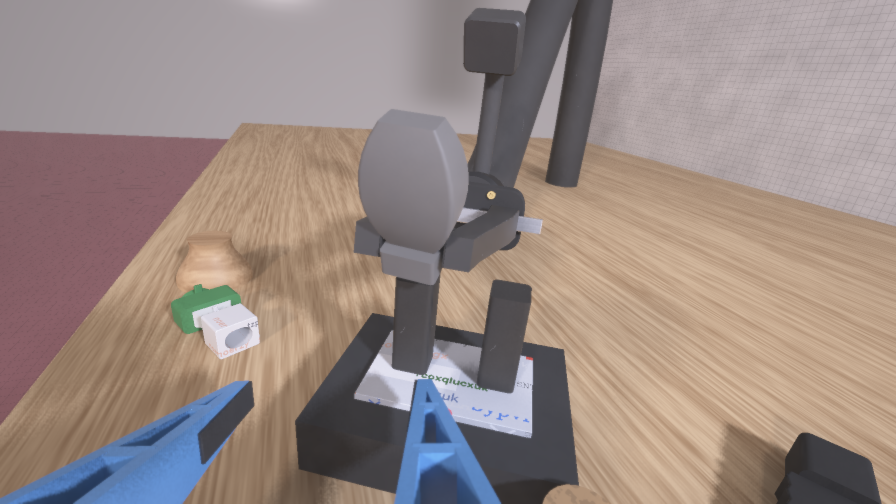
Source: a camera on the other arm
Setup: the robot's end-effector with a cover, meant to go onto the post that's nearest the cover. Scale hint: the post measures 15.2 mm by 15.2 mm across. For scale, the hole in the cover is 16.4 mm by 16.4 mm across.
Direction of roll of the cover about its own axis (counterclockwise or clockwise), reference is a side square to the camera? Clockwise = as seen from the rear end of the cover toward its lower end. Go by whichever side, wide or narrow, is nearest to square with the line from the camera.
clockwise

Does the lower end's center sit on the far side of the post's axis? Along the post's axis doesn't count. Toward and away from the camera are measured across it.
no

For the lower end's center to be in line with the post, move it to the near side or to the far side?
far side

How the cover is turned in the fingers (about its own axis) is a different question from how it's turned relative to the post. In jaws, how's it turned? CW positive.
+6°

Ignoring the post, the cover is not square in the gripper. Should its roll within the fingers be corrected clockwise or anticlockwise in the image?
Anticlockwise

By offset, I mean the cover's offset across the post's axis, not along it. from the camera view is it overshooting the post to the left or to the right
to the left

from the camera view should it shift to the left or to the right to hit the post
to the right

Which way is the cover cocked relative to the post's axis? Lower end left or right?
right

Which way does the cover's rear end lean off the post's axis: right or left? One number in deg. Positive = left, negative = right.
4

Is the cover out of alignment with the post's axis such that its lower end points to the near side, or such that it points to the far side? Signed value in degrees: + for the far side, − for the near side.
17

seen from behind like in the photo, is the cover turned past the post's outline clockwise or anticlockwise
clockwise

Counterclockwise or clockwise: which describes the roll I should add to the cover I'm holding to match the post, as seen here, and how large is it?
Counterclockwise, 6°.
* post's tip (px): (418, 274)
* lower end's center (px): (417, 261)
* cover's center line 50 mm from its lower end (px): (412, 132)
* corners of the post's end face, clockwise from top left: (405, 263), (441, 269), (433, 286), (394, 279)
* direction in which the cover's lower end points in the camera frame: [-0.02, 0.76, 0.65]
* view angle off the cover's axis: 48 degrees
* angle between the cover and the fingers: 119 degrees
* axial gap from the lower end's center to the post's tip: 8.4 mm
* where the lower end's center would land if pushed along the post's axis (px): (415, 282)
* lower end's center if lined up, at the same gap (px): (420, 254)
